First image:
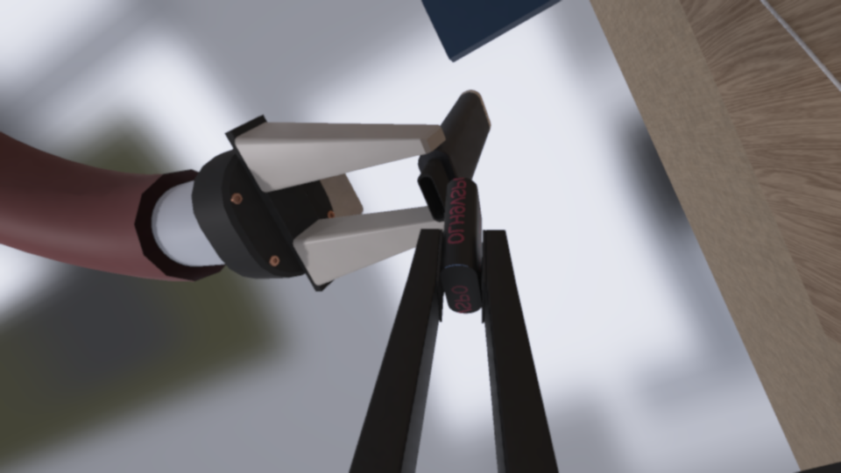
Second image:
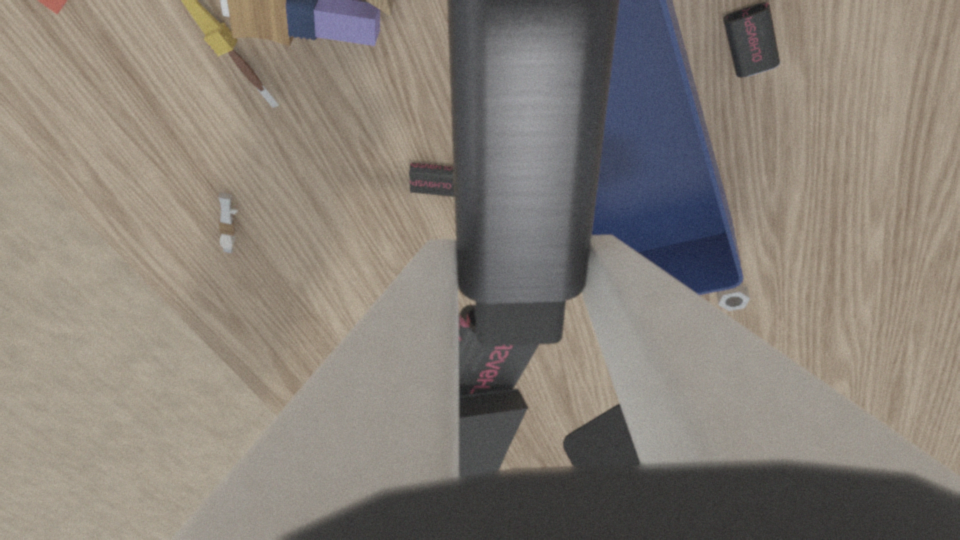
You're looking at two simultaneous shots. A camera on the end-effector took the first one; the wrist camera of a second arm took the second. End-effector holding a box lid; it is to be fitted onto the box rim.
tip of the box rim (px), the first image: (432, 198)
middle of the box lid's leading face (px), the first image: (464, 203)
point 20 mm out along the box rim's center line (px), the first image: (419, 225)
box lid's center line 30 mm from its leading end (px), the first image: (462, 278)
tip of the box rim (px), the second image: (519, 335)
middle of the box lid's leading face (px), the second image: (505, 319)
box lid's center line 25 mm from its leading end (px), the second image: (470, 386)
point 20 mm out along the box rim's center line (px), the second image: (516, 394)
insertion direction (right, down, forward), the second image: [-0.01, -0.75, -0.66]
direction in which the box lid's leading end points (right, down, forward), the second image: [0.34, -0.72, -0.61]
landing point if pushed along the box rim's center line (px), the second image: (506, 296)
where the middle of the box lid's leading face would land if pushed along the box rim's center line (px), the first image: (468, 194)
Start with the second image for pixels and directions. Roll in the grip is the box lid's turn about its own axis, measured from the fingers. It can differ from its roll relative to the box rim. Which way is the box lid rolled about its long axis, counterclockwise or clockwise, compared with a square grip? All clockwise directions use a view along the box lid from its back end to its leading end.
counterclockwise
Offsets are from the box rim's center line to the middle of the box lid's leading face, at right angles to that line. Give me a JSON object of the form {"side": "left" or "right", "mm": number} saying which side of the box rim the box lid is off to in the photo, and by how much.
{"side": "left", "mm": 3}
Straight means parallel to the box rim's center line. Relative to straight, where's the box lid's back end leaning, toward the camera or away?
It's leaning toward the camera.
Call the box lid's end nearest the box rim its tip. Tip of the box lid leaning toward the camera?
No
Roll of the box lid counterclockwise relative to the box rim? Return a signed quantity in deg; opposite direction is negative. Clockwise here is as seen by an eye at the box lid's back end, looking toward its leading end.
-15
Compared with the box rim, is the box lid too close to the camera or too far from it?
Too far
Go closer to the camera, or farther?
Closer.
